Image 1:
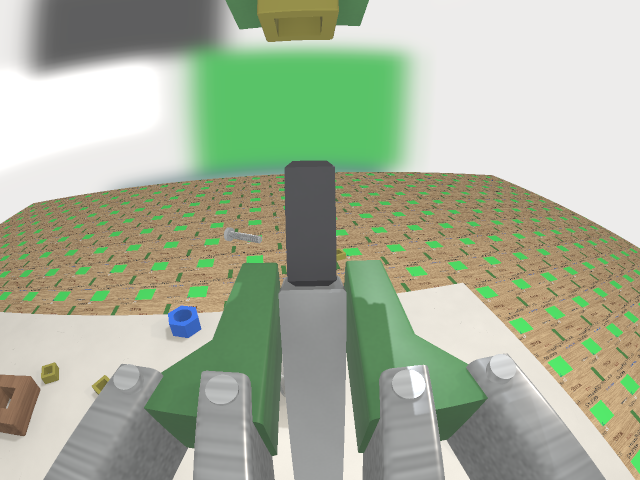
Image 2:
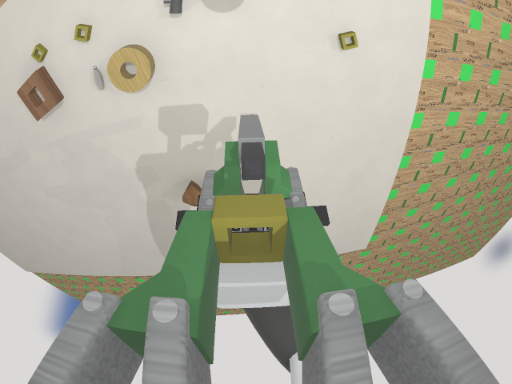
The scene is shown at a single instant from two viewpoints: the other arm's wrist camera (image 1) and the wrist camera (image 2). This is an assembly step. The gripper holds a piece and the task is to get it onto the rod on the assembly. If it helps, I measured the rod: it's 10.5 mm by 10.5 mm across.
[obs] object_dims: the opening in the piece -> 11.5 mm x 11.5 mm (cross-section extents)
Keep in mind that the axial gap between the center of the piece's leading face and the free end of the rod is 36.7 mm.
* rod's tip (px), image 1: [309, 163]
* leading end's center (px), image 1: [298, 27]
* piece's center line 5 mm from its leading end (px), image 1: [298, 11]
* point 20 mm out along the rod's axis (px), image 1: [308, 81]
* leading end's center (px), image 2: [250, 219]
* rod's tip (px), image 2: [253, 170]
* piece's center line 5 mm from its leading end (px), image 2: [250, 231]
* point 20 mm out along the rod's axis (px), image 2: [255, 192]
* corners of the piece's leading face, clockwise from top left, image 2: [214, 195], [283, 193], [279, 239], [221, 240]
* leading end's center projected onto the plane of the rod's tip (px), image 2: [248, 170]
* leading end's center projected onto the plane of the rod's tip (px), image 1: [299, 163]
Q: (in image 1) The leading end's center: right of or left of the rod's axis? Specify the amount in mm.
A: left, 2 mm
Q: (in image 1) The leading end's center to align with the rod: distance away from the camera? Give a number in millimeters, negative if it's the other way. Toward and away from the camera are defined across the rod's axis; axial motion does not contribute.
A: 0
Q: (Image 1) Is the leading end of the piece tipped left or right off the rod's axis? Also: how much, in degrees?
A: right, 1 degree
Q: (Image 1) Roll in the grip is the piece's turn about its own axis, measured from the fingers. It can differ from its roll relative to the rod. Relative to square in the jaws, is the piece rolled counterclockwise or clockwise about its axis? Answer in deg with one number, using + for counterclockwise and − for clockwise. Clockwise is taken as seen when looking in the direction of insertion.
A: 0
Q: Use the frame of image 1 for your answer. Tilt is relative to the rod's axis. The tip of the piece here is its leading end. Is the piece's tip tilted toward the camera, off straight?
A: No.
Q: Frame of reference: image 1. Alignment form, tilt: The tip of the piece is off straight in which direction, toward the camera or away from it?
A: The tip is off straight by 9° away from the camera.
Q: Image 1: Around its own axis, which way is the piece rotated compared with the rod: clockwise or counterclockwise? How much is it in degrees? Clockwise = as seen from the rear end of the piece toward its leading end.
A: 0 degrees
